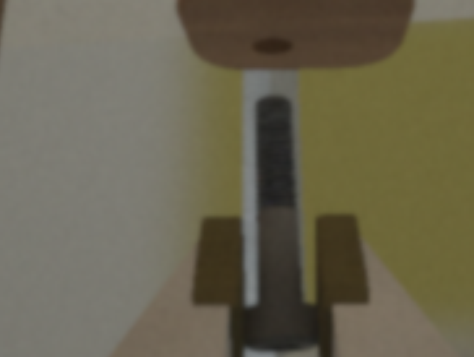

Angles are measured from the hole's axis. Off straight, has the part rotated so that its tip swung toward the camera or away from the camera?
Away from the camera

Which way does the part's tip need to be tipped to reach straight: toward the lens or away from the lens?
Toward the lens, by 9°.

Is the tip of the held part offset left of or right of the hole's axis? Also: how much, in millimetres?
0.0 mm
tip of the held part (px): (273, 103)
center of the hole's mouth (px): (272, 46)
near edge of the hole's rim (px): (272, 38)
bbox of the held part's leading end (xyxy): [254, 94, 291, 111]
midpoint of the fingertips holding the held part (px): (280, 265)
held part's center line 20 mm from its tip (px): (278, 244)

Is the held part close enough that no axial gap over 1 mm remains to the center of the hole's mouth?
no
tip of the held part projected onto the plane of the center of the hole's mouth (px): (272, 46)
